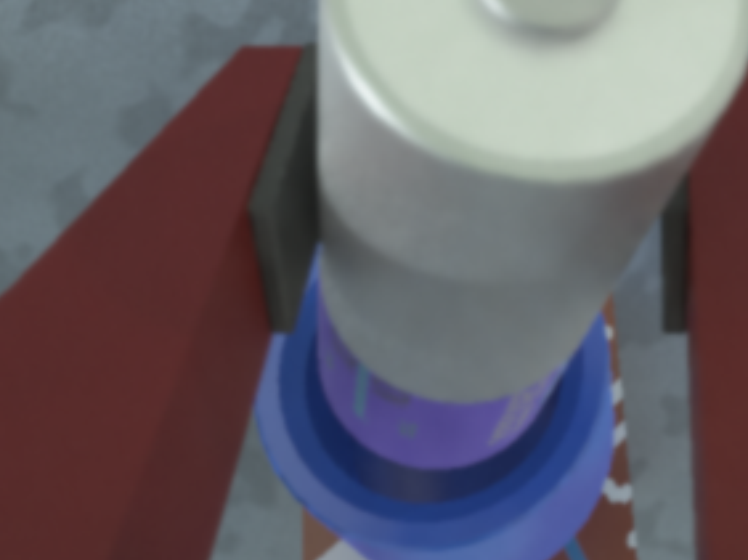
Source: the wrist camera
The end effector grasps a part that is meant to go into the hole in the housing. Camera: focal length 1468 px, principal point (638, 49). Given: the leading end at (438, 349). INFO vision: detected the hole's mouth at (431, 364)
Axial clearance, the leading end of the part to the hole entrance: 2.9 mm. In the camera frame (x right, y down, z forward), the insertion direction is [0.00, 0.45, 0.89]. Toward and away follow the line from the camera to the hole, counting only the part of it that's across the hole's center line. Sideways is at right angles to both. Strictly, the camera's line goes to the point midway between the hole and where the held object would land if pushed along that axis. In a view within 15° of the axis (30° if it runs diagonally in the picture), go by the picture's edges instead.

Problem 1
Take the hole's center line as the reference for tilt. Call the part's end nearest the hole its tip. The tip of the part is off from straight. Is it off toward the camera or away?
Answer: away
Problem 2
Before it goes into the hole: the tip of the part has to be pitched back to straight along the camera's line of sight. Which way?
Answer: Toward the lens
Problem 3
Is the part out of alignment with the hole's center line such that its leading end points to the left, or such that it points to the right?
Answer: Left
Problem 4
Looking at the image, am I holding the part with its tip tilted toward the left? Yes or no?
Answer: Yes
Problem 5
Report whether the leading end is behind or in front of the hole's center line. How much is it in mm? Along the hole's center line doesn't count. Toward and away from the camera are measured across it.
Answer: 0.1 mm behind
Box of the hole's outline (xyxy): [301, 240, 561, 499]
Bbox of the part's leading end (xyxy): [319, 238, 554, 469]
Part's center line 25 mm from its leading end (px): (463, 264)
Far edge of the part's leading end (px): (391, 247)
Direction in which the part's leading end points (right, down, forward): [-0.19, 0.43, 0.88]
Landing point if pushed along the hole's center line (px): (442, 358)
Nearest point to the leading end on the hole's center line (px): (427, 356)
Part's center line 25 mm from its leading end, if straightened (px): (397, 260)
